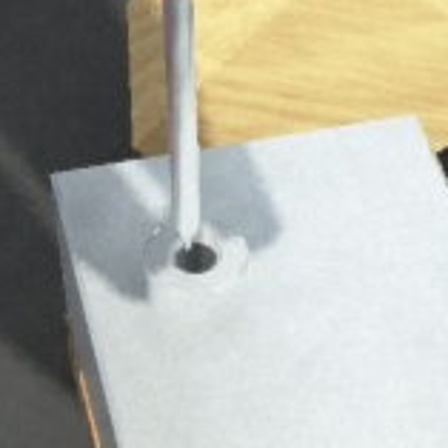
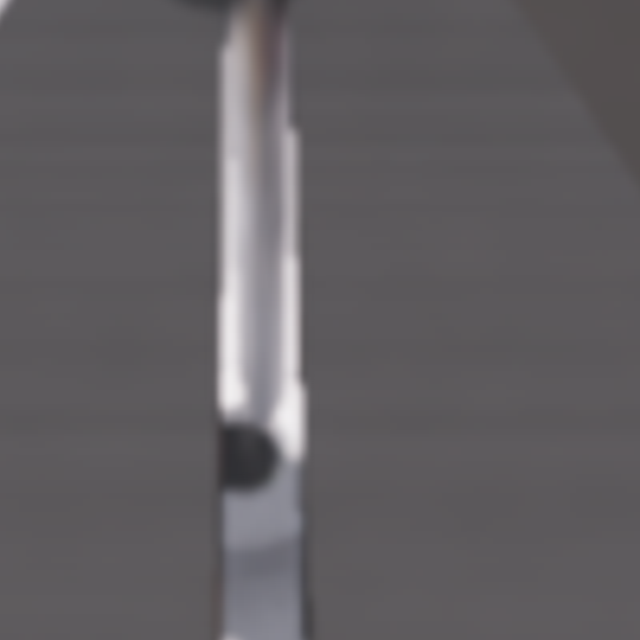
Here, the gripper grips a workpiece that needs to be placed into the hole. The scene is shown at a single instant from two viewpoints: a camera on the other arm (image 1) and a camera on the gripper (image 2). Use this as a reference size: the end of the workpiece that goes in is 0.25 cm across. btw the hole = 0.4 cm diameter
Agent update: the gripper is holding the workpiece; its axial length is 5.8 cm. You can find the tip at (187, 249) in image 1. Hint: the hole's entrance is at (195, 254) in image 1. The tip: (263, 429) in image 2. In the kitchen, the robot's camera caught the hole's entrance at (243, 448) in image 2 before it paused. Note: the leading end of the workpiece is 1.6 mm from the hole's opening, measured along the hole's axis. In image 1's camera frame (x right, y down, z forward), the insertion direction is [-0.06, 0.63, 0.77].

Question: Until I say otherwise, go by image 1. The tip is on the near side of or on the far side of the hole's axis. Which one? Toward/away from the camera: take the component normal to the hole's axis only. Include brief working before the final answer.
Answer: Image 1: tip at (187, 249), hole at (195, 254)
Image 2: tip at (263, 429), hole at (243, 448)
Let g be the gap along the axis, d the offset away from image 1's camera, and s the offset to the right in image 1
s ≈ -0.8 mm
In image 1 it looks 0.5 mm out along the axis: 0.68 g + 0.74 d = 0.5
In image 2 it looks 0.9 mm out along the axis: 0.42 g - 0.79 d + 0.45 s = 0.9
Solving: g = 1.6 mm, d = -0.8 mm
So: Near side
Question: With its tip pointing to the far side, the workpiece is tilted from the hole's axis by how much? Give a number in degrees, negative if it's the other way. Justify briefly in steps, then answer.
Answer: Tip at (187, 249)
20 mm back along its center line: (180, 87)
If it were straight, that would be at (180, 87)
The difference has a component of 0.2 px to the far side
At about 8.07 px/mm, that's 0.2 / 8.07 = 0.0 mm
Its back end leans asin(0.0 / 20) = 0° that way
So: 0
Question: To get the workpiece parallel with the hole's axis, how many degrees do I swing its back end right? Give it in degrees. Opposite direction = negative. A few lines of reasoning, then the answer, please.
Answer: Tip at (187, 249)
20 mm back along its center line: (180, 87)
If it were straight, that would be at (180, 87)
The difference has a component of 0.8 px right
At about 11.98 px/mm, that's 0.8 / 11.98 = 0.1 mm
Its back end leans asin(0.1 / 20) = 0° that way
So: 0
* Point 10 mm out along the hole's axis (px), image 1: (192, 178)
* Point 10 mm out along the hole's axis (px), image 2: (242, 358)
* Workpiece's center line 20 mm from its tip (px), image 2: (260, 233)
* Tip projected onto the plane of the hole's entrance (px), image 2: (263, 443)
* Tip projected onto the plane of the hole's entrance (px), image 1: (187, 260)
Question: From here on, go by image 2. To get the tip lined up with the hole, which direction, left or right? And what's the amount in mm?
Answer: 1.0 mm left
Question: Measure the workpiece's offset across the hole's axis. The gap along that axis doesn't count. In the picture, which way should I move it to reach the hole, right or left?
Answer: left
